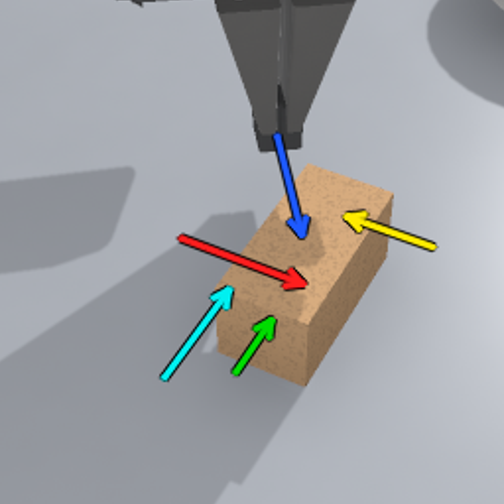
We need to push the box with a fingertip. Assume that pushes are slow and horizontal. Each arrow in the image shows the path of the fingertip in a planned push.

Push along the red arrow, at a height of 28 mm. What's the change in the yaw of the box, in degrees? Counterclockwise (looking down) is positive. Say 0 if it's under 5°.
43
